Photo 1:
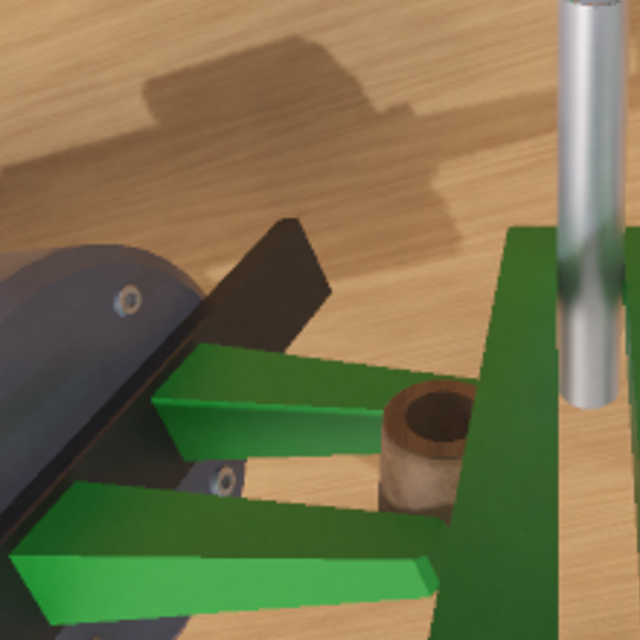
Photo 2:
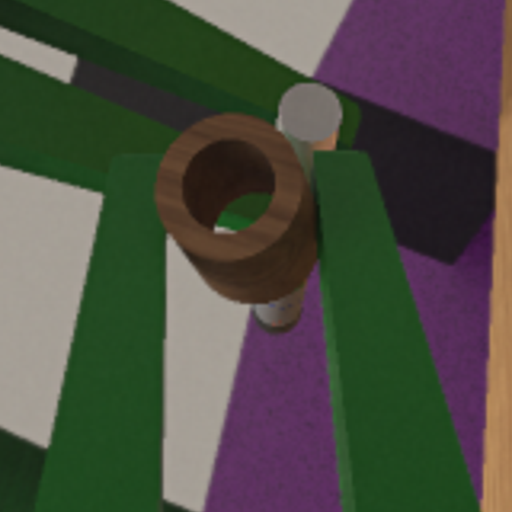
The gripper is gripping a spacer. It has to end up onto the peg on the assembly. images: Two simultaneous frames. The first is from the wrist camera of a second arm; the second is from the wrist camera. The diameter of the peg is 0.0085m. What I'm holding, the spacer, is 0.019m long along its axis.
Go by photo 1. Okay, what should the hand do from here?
Swing the spacer's back end 5° to the right and 10° further from the camera, pivoting on its leading end. Shift the spacer 20 mm to the right. Then guide it straight on.
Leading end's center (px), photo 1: (443, 416)
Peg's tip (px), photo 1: (588, 384)
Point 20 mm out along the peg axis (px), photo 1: (587, 490)
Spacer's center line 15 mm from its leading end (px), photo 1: (437, 510)
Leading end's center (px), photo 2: (256, 235)
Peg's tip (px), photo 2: (310, 111)
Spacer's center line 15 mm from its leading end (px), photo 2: (234, 195)
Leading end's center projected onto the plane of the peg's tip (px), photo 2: (254, 246)
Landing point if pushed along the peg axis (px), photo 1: (442, 392)
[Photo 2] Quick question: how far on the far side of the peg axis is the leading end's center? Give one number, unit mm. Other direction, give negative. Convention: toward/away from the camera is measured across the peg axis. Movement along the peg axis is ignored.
-19
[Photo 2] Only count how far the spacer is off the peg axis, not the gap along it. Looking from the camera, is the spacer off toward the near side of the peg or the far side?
Near side
